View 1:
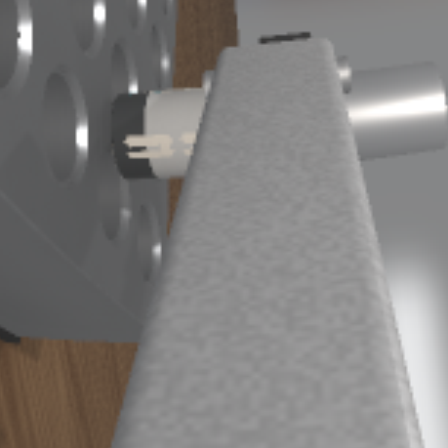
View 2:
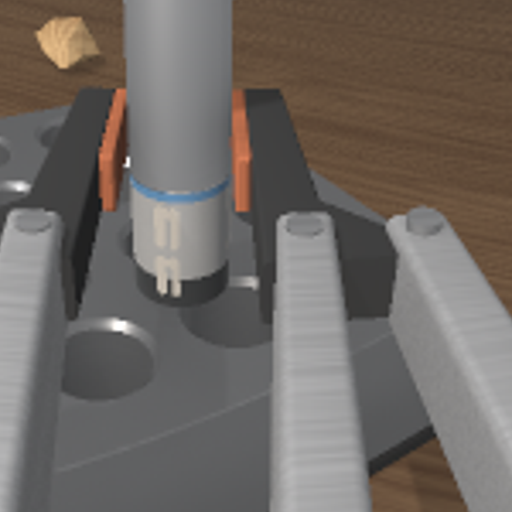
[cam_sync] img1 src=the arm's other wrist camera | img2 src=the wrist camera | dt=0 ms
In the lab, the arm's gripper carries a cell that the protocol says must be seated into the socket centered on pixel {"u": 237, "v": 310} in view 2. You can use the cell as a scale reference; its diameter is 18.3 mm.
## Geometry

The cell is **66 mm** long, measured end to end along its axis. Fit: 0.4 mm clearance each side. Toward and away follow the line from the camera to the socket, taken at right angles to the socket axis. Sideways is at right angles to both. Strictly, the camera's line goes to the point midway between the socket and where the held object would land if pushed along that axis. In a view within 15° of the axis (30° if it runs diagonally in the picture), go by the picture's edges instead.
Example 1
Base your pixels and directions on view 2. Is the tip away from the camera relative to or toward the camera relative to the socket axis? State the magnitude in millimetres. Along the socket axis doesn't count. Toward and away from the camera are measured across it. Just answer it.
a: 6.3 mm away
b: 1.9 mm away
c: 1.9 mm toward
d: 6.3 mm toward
a
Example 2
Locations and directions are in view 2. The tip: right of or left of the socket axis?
left
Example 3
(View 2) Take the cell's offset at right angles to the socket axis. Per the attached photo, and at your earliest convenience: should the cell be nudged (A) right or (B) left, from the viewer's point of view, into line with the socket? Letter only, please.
A
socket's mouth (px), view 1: (114, 195)
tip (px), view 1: (122, 136)
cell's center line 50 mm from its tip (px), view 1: (365, 114)
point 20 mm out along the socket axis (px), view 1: (210, 191)
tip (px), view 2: (182, 279)
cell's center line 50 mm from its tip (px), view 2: (178, 48)
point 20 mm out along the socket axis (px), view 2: (239, 227)
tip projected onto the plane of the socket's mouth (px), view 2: (182, 289)
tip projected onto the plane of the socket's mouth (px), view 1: (110, 137)
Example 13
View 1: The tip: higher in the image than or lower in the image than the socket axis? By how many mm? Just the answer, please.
higher, 12.4 mm
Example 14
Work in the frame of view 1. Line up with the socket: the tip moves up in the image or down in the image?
down
